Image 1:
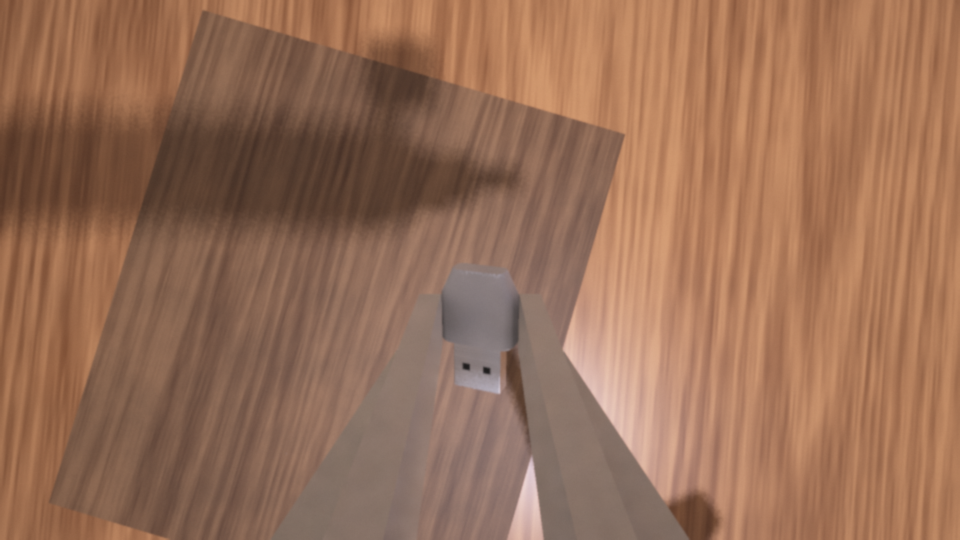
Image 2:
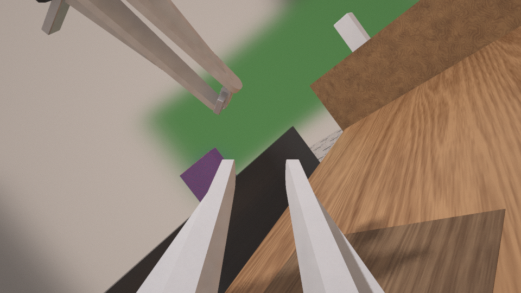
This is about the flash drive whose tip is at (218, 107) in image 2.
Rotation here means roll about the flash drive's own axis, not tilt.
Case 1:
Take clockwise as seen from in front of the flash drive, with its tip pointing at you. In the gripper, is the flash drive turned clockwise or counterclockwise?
counterclockwise
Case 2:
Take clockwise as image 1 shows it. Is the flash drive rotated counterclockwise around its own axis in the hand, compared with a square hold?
no
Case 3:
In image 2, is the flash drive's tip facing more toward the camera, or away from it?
toward
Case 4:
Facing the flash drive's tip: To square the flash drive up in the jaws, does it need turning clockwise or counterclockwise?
clockwise
